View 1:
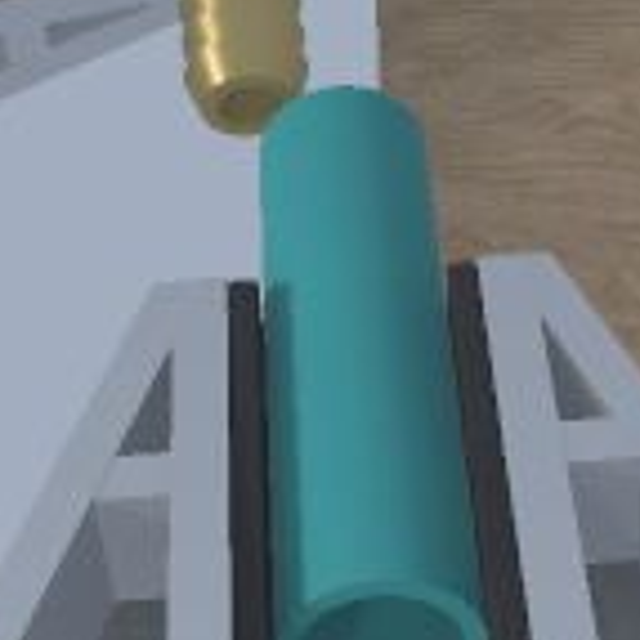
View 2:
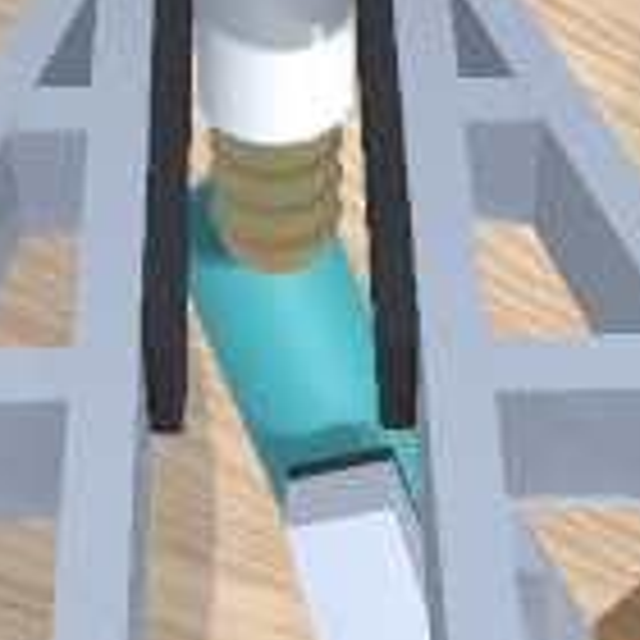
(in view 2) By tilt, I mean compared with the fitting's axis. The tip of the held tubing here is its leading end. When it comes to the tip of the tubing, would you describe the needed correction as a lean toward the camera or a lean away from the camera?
Toward
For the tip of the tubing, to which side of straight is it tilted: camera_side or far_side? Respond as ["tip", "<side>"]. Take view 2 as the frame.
["tip", "far_side"]
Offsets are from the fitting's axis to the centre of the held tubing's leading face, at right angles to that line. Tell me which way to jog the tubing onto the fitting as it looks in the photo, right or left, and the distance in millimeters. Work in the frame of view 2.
Right, 2.5 millimeters
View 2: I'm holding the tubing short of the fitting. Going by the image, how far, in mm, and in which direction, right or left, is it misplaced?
2.5 mm, left
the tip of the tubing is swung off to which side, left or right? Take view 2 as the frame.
left
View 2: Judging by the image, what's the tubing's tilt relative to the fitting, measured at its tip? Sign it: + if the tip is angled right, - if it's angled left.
-16°
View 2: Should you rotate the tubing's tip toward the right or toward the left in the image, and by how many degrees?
Toward the right, 16°
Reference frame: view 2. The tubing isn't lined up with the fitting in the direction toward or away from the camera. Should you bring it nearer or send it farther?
Nearer
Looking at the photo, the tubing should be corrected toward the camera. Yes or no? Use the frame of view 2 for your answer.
Yes
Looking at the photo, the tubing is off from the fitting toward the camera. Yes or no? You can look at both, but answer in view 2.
No
